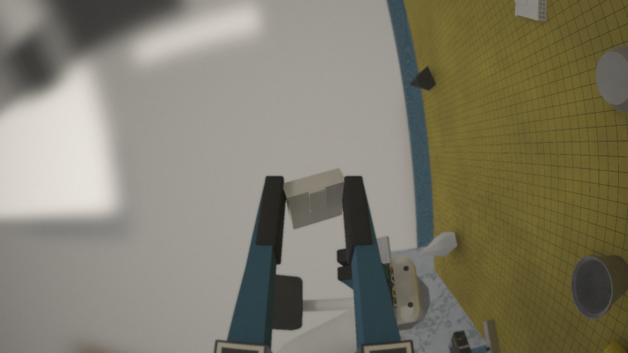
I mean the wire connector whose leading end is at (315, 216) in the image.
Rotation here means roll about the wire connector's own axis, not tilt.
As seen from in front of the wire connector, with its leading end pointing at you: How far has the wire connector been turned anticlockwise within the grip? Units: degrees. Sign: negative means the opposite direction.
-19
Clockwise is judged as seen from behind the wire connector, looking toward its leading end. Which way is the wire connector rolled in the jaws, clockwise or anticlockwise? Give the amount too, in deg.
19° anticlockwise
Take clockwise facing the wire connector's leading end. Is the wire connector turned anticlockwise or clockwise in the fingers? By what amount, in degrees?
19° clockwise
